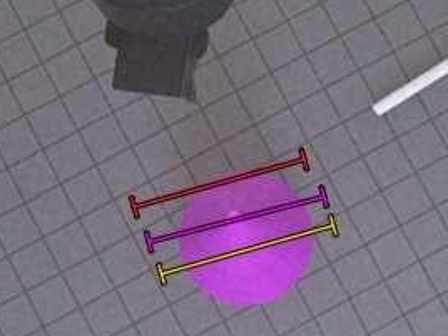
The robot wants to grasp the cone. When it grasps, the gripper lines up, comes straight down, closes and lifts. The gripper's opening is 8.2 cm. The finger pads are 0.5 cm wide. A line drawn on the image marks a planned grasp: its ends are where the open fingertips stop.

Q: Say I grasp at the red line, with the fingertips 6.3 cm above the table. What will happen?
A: The fingers miss it, and close on air.
